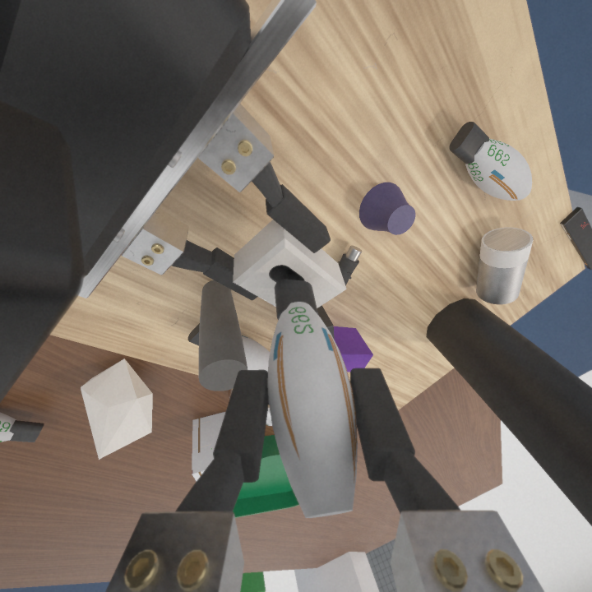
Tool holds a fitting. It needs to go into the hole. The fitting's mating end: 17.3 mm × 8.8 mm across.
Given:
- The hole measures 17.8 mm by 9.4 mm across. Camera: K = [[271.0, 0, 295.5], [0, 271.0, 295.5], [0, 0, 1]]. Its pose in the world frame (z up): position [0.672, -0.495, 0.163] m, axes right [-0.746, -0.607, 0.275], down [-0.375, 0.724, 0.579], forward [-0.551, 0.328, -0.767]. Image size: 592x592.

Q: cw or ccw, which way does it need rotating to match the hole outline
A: cw

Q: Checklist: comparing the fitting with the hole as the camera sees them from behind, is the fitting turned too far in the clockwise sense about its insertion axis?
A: No

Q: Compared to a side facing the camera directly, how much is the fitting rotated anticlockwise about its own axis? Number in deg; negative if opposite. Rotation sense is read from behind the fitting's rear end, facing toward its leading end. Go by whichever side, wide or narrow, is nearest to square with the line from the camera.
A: -21

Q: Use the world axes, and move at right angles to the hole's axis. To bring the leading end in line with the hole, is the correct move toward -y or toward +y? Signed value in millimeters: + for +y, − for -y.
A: -0.4

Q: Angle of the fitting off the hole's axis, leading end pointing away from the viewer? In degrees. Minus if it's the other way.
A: 0

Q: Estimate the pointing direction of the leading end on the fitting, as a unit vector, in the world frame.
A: [0.00, -0.24, -0.97]

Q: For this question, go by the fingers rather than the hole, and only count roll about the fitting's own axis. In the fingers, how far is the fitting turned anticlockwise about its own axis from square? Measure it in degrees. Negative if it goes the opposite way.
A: -17

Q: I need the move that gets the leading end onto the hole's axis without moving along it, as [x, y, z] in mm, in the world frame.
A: [3.5, -0.4, 0.1]

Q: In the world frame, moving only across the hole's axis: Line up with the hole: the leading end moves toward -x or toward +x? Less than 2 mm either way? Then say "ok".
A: +x

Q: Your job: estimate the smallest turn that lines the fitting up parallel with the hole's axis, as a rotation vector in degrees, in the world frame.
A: [0, 0, 0]

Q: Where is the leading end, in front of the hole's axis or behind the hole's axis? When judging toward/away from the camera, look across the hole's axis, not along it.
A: behind

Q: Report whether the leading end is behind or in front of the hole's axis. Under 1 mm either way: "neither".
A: behind
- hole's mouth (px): [287, 278]
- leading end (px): [293, 286]
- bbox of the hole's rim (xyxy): [269, 265, 303, 289]
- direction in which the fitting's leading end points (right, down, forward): [-0.12, -0.74, 0.66]
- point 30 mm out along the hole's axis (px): [295, 334]
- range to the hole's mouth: 12.1 cm
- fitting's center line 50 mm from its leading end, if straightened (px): [310, 397]
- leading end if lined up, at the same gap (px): [288, 283]
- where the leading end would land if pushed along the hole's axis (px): [292, 282]
